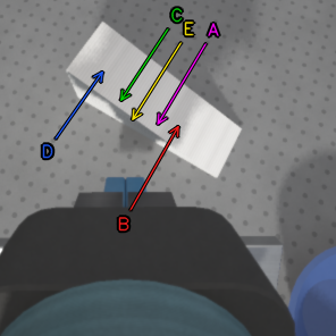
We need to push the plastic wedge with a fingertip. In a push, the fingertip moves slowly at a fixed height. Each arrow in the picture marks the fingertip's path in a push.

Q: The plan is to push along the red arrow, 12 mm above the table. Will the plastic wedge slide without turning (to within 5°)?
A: No
